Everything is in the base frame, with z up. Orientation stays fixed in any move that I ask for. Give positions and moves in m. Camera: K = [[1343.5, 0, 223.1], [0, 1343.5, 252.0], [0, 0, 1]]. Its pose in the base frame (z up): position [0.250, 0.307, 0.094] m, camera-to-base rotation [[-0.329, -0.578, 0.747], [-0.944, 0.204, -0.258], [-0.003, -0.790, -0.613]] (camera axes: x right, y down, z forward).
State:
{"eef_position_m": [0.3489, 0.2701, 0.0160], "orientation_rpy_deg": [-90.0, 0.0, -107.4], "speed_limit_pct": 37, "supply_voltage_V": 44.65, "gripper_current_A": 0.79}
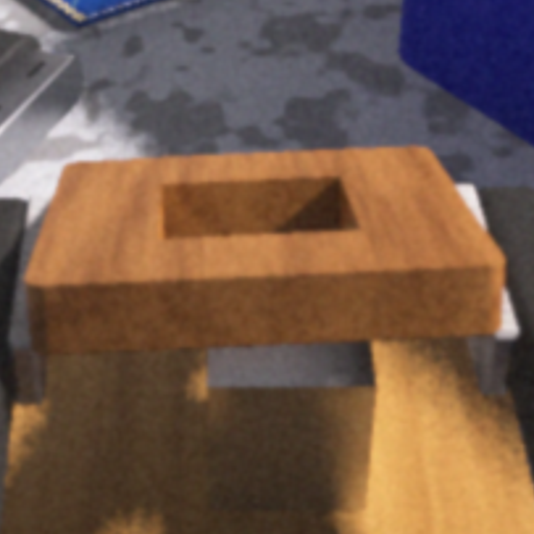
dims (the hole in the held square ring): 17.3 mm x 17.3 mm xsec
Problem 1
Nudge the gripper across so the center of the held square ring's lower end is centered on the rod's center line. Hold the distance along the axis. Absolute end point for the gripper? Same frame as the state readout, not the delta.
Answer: [0.3478, 0.2671, 0.0160]

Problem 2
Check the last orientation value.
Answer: [-90.0, 0.0, -107.4]

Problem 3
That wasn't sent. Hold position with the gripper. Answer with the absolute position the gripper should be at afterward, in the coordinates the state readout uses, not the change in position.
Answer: [0.3489, 0.2701, 0.0160]
